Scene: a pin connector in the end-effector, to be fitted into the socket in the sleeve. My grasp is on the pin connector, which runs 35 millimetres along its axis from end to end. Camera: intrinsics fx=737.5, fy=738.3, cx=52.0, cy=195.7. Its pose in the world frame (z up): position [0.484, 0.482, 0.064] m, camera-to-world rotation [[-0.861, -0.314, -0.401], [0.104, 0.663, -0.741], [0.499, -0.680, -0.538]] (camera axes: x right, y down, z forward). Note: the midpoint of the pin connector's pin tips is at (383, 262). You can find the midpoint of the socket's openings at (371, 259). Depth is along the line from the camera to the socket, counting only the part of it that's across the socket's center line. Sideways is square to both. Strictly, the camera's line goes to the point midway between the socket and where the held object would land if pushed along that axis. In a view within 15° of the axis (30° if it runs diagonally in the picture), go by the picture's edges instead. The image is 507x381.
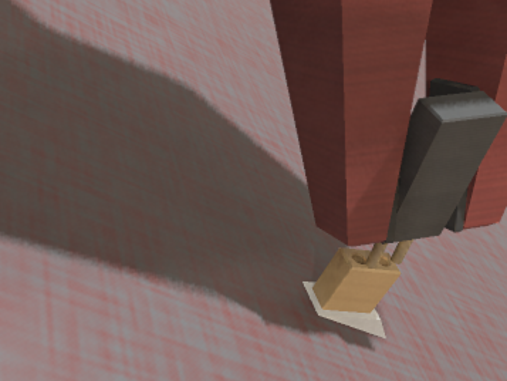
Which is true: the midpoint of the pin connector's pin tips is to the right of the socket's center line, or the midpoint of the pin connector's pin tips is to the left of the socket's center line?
right
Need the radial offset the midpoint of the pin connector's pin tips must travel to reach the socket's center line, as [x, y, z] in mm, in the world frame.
[1.4, -1.3, -0.4]
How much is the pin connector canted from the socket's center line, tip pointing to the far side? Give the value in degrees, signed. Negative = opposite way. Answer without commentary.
9
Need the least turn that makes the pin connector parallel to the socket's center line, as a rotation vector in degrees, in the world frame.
[1, -12, 0]
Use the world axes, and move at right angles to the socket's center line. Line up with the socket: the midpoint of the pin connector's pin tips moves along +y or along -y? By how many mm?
-y, 1.3 mm
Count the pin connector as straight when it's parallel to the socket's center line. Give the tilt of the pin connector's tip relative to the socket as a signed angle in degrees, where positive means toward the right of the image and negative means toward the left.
+7°
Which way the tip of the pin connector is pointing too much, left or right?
It points too much to the right.
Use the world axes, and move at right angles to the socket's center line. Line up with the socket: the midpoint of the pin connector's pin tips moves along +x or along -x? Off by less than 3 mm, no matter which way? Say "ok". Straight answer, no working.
ok
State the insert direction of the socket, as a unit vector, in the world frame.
[-0.29, 0.00, -0.96]
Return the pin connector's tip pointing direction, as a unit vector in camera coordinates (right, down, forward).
[-0.03, 0.73, 0.68]
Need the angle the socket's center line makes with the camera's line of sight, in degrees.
57°
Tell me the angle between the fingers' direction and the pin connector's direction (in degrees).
25°
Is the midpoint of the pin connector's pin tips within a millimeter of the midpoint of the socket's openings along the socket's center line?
yes
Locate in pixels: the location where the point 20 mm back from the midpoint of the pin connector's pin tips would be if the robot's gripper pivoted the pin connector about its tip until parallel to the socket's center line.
(446, 178)
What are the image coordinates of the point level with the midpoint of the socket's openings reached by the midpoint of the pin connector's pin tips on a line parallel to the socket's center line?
(381, 265)
